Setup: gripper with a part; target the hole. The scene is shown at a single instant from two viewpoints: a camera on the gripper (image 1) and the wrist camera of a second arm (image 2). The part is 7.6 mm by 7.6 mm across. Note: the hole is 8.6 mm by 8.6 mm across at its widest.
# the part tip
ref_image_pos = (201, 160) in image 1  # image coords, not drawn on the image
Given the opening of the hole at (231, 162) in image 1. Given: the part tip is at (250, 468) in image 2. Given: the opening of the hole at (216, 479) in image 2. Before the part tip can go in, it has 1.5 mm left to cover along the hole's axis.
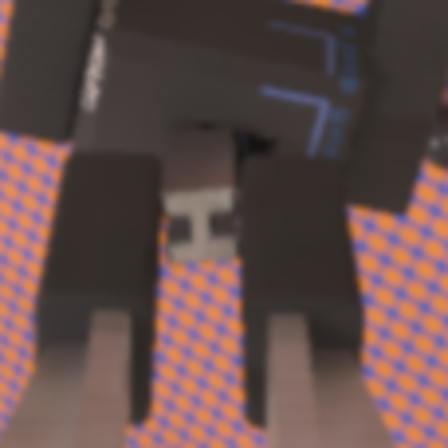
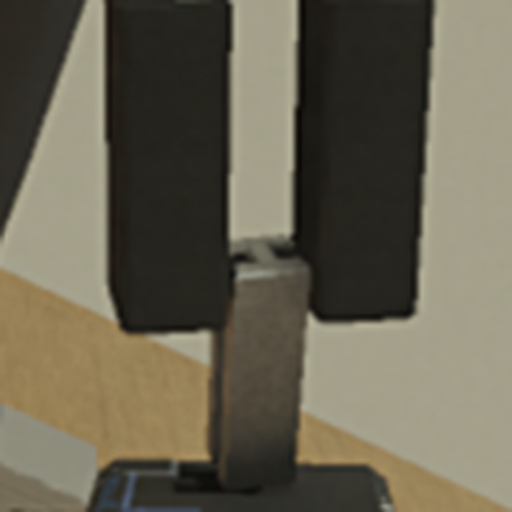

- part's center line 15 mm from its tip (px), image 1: (201, 198)
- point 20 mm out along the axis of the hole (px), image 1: (223, 269)
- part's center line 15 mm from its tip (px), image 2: (256, 346)
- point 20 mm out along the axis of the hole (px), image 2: (220, 292)
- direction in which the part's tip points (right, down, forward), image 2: [-0.04, 0.87, 0.48]
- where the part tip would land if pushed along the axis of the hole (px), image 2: (249, 482)
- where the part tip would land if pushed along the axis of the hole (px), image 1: (202, 152)
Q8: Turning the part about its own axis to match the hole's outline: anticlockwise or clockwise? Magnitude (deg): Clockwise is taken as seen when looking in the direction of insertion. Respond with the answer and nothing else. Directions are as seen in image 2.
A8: 18° clockwise
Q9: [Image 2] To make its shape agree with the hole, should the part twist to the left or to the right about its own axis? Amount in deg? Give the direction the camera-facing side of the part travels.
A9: 18° left
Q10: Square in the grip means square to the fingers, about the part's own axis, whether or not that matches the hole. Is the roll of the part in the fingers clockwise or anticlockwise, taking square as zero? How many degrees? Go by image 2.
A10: 6° anticlockwise
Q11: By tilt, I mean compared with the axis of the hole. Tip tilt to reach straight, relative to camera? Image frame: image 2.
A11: 19° toward the camera.
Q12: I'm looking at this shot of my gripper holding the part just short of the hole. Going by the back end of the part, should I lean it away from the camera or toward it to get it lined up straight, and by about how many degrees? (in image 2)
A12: Away from the camera, 19°
